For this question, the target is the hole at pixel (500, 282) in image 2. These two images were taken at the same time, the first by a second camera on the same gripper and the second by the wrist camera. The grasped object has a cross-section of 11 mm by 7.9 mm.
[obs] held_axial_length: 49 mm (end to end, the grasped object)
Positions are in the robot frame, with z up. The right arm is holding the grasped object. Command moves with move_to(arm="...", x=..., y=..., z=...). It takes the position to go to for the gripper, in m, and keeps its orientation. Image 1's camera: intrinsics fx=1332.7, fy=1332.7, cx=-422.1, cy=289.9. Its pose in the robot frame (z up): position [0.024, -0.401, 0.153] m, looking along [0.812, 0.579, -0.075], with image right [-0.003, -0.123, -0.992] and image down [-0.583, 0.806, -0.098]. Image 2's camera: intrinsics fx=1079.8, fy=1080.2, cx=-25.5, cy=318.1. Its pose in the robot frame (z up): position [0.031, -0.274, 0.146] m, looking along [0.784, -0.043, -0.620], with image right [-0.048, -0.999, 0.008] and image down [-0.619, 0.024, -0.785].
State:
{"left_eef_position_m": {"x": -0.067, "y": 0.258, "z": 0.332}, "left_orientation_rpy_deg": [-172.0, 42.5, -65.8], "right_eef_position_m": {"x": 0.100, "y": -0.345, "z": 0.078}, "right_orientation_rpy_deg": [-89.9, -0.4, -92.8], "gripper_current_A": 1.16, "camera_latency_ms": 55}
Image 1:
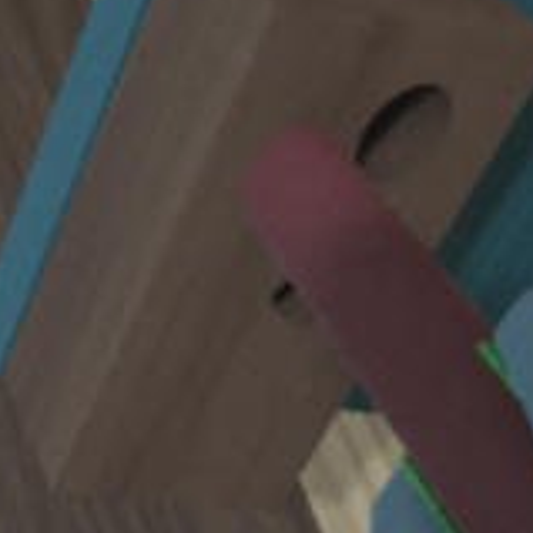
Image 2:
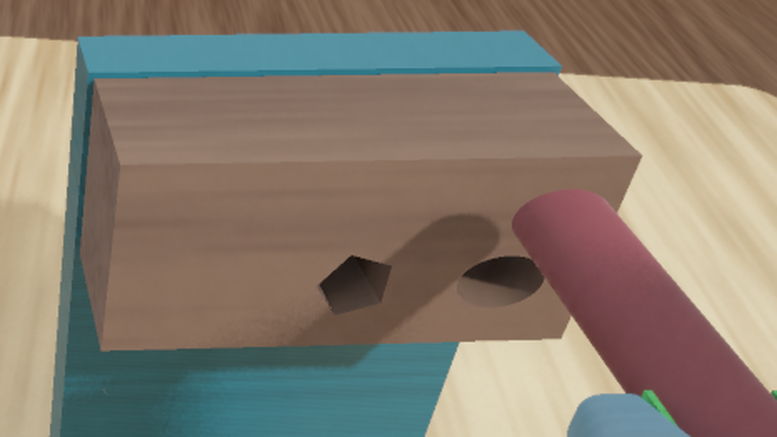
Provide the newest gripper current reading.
1.16 A
